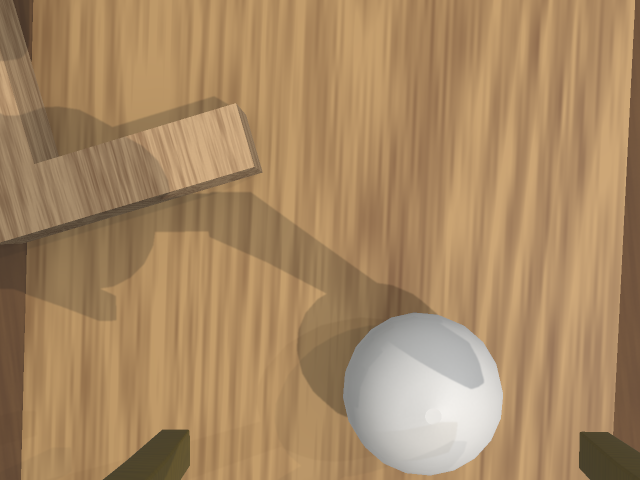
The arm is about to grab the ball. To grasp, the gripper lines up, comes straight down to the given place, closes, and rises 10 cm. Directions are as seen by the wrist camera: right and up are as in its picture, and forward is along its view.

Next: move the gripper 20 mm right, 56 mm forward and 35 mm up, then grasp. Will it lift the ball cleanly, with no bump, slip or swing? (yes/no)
no

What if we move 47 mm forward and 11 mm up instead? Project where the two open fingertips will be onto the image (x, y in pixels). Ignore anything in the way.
(219, 367) and (518, 367)

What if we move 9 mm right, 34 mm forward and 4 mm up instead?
(240, 399) and (560, 400)

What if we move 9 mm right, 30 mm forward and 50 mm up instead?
(239, 258) and (566, 256)

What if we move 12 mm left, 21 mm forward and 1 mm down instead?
(166, 426) and (507, 428)

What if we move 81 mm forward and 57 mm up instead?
(234, 235) and (489, 233)

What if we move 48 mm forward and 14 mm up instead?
(220, 358) and (517, 358)

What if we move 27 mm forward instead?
(209, 417) and (539, 418)
